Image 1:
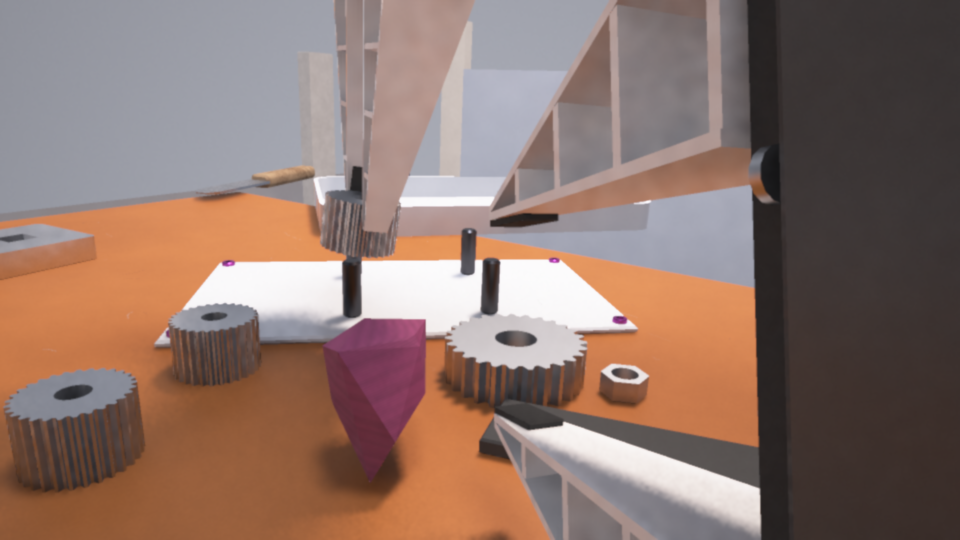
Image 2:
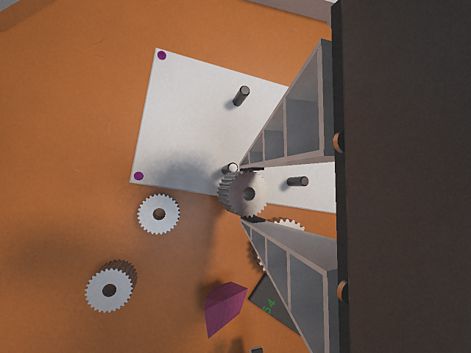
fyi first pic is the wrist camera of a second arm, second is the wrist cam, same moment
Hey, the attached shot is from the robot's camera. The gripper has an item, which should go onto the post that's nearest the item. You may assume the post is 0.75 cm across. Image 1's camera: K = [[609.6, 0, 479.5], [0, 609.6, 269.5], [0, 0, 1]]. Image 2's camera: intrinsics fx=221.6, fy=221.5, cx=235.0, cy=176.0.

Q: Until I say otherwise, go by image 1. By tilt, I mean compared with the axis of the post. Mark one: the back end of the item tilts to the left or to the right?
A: right

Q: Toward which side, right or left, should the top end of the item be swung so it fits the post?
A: left

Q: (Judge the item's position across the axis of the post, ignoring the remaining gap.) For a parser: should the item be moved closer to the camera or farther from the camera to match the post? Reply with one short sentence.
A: It should be moved farther from the camera.

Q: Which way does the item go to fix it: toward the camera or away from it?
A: Away from the camera, 15.9 mm.

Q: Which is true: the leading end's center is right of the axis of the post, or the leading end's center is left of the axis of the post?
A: right

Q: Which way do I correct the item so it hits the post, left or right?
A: left
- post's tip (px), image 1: (351, 260)
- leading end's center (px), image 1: (357, 247)
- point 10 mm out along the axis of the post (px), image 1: (350, 235)
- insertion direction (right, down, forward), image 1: [-0.04, 0.96, 0.28]
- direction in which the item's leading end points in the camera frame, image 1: [-0.17, 0.95, 0.26]
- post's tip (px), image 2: (233, 167)
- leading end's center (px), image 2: (236, 192)
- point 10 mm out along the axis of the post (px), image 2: (236, 166)
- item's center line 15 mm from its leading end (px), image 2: (246, 193)
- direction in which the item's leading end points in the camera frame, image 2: [-0.37, 0.01, 0.93]
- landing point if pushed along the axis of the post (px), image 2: (233, 191)
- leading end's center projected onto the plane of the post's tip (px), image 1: (358, 272)

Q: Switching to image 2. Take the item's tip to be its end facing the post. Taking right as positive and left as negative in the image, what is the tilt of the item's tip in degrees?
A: -7°

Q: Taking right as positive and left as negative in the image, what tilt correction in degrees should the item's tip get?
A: 7°
